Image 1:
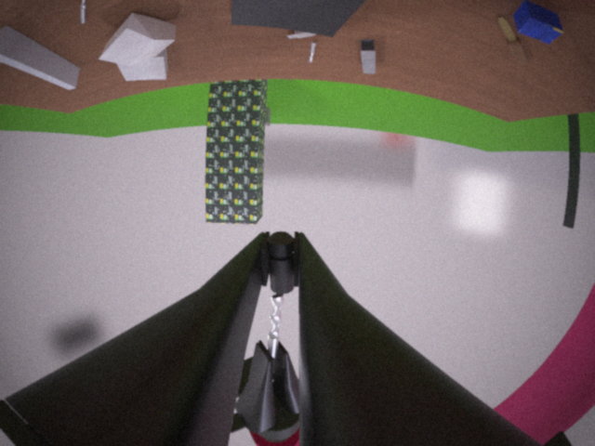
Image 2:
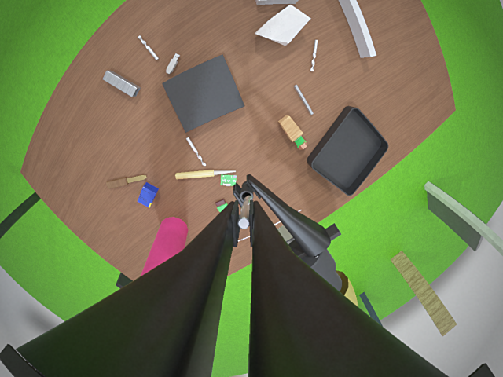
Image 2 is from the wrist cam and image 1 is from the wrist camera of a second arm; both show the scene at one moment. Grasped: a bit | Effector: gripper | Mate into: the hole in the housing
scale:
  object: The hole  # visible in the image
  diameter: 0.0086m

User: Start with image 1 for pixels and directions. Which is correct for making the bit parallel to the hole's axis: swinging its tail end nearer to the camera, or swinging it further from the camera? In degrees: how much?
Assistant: 11° nearer

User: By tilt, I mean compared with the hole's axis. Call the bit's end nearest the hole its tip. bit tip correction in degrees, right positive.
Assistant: -6

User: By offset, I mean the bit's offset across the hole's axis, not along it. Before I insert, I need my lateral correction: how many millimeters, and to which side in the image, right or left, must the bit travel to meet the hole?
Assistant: 2.4 mm, right

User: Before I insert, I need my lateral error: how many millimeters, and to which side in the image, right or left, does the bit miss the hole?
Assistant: 2.4 mm, left

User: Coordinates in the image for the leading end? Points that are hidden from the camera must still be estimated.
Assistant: (277, 295)

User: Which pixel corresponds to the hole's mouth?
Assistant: (282, 286)

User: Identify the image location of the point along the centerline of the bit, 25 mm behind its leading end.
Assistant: (274, 323)

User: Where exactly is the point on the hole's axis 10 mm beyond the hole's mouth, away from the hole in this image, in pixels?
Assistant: (282, 302)

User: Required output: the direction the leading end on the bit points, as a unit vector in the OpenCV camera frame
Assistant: [0.12, -0.84, -0.53]

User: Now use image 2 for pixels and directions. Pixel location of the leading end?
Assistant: (248, 198)

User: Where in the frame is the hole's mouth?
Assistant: (246, 197)

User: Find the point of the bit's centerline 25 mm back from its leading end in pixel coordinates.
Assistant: (247, 204)

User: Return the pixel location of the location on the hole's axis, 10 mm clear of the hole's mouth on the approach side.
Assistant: (246, 201)

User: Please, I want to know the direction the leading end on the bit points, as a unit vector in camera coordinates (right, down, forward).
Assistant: [0.02, -0.15, 0.99]

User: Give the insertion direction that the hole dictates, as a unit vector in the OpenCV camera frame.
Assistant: [0.02, -0.36, 0.93]

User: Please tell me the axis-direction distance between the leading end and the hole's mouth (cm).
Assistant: 0.56

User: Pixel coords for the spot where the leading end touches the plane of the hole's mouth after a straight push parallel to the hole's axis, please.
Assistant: (248, 195)

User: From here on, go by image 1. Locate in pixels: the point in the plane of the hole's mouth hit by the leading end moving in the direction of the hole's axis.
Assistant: (277, 286)
